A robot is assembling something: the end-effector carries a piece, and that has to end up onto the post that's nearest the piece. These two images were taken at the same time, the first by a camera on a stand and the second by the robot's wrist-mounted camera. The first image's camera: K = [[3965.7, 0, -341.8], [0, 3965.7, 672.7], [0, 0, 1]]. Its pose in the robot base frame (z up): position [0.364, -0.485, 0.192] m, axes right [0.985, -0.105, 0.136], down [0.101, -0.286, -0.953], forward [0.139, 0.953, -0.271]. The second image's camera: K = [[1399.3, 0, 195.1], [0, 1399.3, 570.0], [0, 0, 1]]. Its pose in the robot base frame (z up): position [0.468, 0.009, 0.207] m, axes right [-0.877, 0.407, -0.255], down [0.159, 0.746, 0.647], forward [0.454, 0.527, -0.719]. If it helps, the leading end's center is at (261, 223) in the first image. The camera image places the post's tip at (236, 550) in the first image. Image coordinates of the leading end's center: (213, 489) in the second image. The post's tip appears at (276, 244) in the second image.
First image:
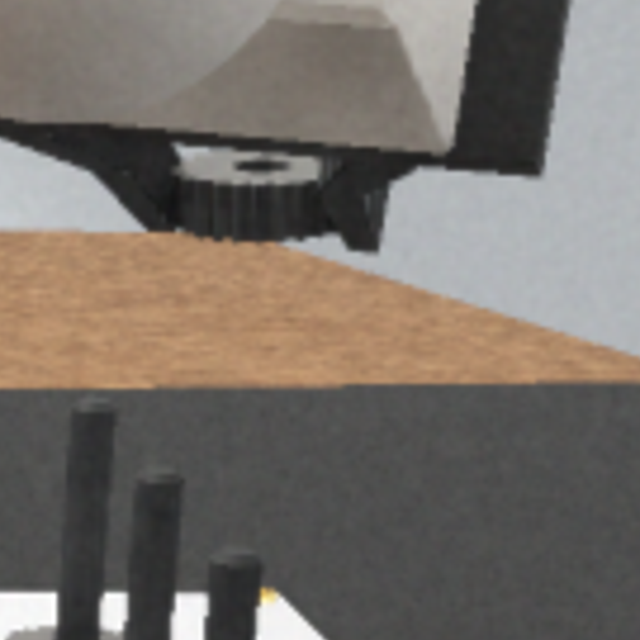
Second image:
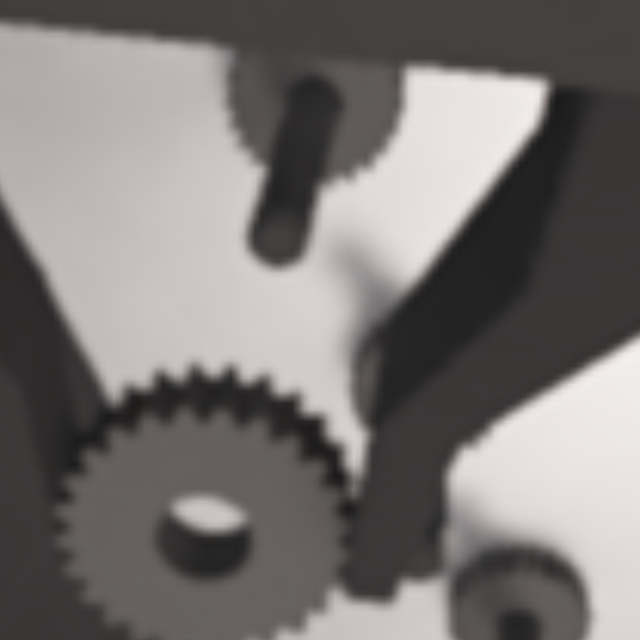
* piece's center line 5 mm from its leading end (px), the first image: (261, 189)
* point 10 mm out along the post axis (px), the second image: (265, 284)
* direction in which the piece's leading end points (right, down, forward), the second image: [0.10, -0.58, 0.81]
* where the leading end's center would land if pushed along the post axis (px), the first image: (236, 550)
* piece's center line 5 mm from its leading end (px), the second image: (207, 519)
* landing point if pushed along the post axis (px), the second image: (277, 246)
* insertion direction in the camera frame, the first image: [-0.03, 0.96, 0.28]
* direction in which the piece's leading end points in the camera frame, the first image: [0.04, 0.94, 0.33]
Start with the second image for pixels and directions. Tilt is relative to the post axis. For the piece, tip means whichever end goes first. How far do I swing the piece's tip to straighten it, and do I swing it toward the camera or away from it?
4.6°, toward the camera
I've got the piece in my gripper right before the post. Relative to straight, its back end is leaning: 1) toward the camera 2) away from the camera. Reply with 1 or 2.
1
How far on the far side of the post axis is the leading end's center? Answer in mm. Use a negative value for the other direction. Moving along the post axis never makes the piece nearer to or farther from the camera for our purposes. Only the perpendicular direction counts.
0.1
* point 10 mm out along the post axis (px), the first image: (242, 485)
